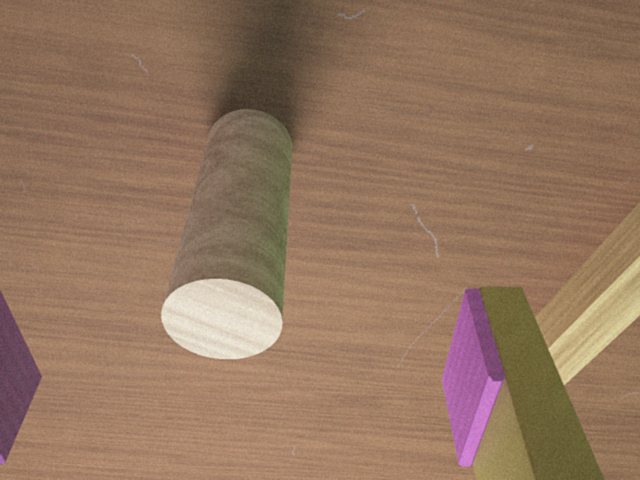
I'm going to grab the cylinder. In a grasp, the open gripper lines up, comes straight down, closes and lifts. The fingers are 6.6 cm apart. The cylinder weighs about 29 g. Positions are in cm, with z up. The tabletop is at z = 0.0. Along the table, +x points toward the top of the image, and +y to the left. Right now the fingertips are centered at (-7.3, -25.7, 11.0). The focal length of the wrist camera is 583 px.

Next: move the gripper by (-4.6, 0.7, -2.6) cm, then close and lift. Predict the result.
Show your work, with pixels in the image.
Open fingertips: (98, 375) and (375, 377)
Their height above the table: 8.4 cm
Way in: clear.
Between the pads: nothing. They close 0.7 cm short of it.
Answer: The fingers miss it, and close on air.

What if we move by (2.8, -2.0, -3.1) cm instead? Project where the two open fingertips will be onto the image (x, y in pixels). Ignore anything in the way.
(162, 70) and (565, 76)

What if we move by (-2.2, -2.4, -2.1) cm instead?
(213, 325) and (532, 328)

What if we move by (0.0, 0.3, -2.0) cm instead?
(49, 245) and (416, 249)

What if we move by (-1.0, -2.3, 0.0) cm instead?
(182, 372) and (579, 375)

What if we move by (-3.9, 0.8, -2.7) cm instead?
(87, 352) and (371, 354)
